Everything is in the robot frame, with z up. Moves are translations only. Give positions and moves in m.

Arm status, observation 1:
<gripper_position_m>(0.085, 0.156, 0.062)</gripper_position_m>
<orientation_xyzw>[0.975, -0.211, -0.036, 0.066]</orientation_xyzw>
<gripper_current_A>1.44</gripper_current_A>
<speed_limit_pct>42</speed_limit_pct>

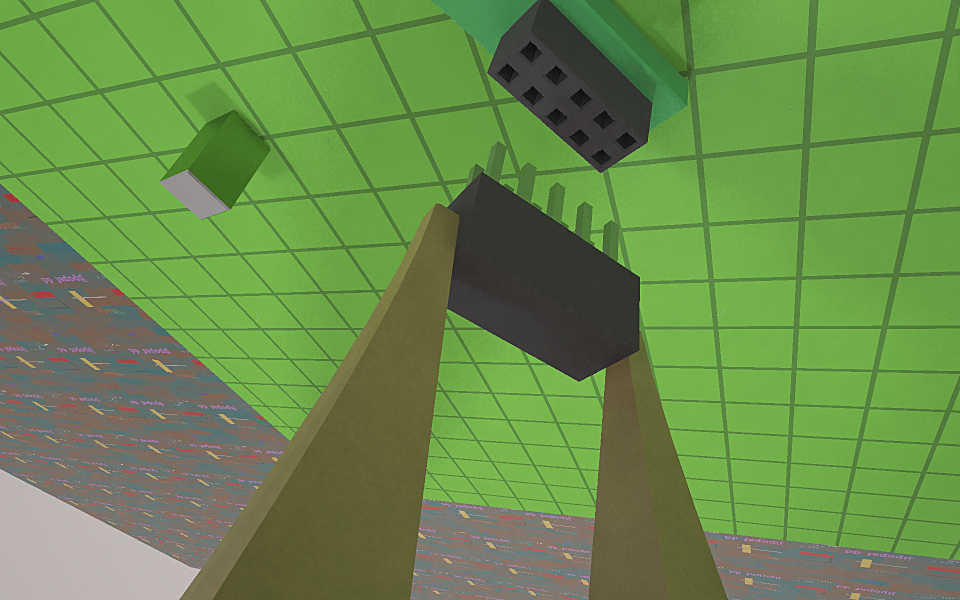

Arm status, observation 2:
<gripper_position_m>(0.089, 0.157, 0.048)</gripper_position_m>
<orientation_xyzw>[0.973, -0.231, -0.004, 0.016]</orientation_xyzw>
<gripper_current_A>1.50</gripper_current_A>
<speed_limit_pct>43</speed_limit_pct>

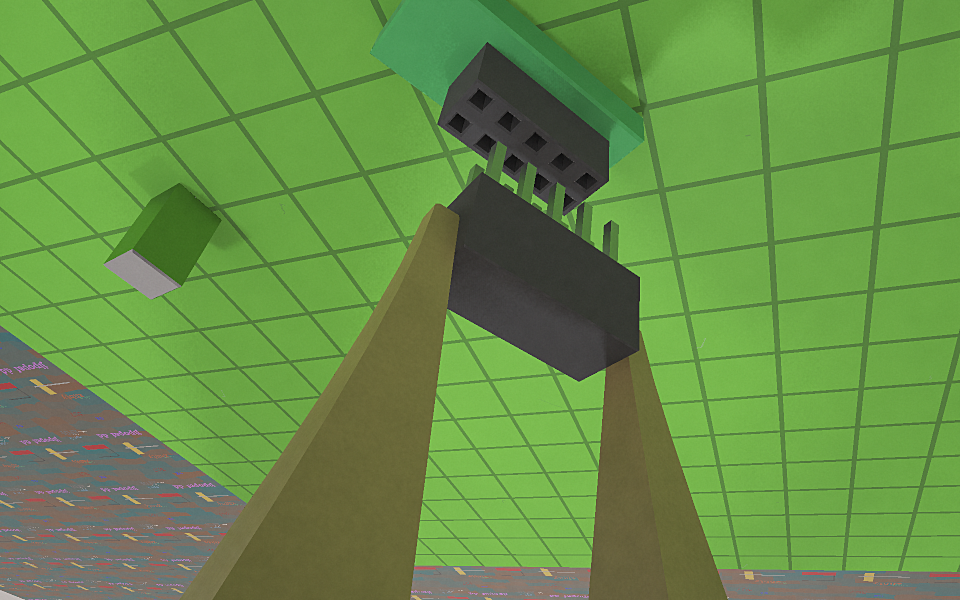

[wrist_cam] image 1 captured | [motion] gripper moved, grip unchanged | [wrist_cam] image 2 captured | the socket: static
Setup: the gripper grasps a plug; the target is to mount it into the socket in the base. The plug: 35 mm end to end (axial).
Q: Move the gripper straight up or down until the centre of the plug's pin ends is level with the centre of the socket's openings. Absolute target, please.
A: (0.089, 0.157, 0.036)
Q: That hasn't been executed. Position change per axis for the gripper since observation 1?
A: (0.004, 0.001, -0.014)
